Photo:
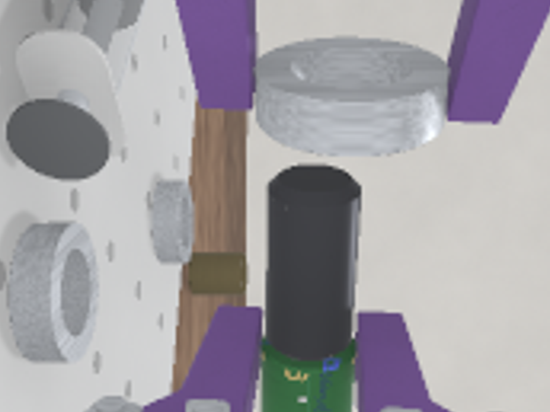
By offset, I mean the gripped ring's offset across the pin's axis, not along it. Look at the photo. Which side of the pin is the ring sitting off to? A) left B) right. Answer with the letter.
B
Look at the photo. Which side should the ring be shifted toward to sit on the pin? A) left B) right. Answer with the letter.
A
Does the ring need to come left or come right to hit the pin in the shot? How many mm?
Left, 5.9 mm
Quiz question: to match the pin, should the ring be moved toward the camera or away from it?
Toward it
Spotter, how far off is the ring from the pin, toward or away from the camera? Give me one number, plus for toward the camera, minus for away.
-4.5 mm
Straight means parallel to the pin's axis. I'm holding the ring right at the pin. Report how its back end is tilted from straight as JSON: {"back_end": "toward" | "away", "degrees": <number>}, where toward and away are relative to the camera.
{"back_end": "toward", "degrees": 4}
